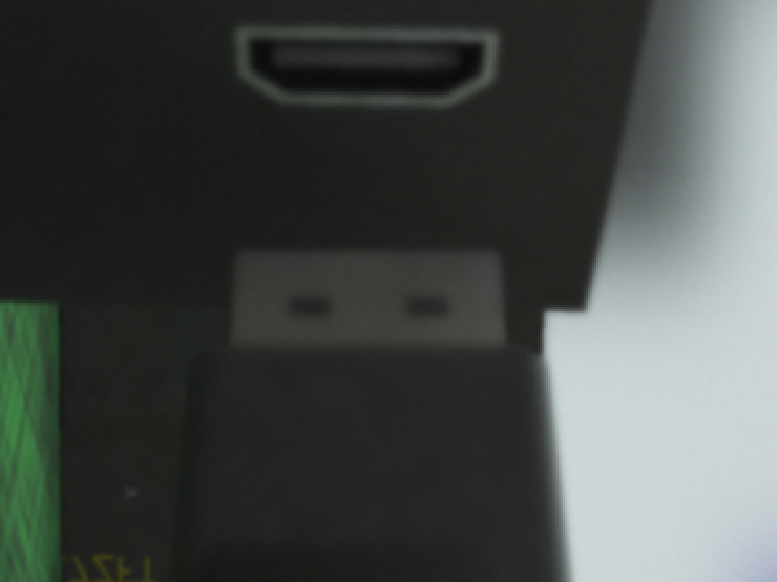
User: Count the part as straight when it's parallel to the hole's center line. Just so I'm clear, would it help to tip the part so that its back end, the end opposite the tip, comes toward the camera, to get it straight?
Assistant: No
